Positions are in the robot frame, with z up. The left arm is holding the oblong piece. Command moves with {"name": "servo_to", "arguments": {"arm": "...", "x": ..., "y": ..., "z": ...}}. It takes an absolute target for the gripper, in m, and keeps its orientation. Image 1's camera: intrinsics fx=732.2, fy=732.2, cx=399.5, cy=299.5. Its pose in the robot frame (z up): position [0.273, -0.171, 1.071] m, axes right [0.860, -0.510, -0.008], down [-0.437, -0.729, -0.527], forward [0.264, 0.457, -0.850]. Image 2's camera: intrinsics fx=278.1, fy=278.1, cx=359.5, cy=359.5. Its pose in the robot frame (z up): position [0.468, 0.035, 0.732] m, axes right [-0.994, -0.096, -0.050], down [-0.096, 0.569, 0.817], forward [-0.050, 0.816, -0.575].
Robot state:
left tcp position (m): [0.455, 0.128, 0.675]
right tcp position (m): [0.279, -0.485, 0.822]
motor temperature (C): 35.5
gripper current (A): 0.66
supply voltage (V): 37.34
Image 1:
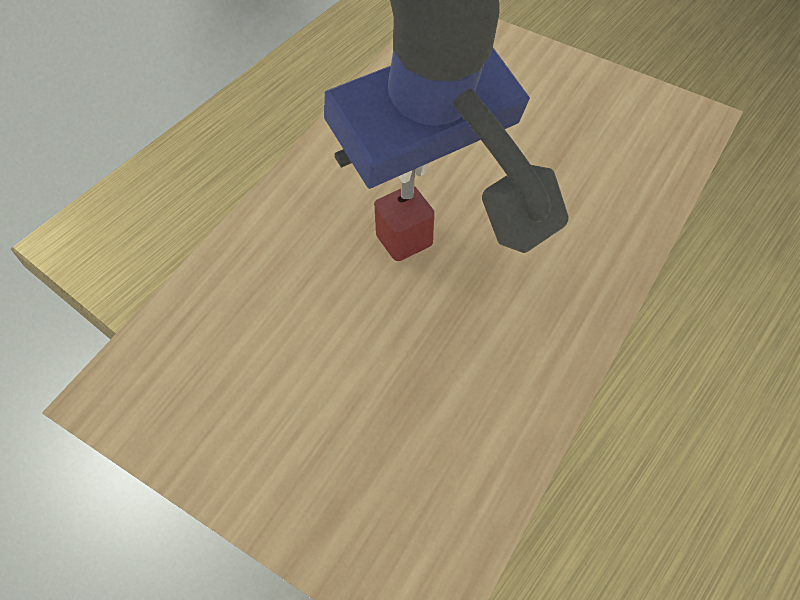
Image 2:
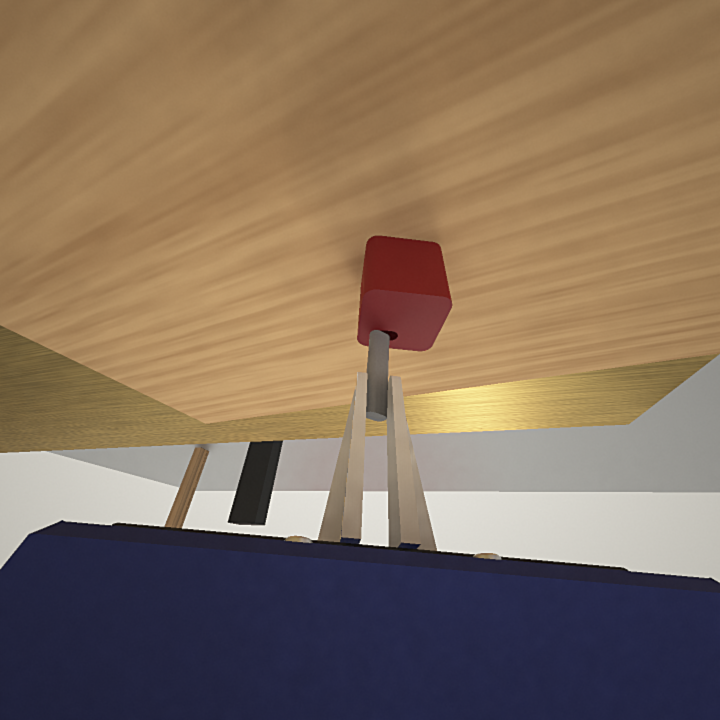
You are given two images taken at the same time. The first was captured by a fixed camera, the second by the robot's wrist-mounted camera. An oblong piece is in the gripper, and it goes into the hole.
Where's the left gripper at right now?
[0.455, 0.128, 0.675]

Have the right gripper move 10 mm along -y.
{"name": "servo_to", "arguments": {"arm": "right", "x": 0.279, "y": -0.495, "z": 0.822}}

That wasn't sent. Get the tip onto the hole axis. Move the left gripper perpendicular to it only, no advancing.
{"name": "servo_to", "arguments": {"arm": "left", "x": 0.452, "y": 0.127, "z": 0.675}}
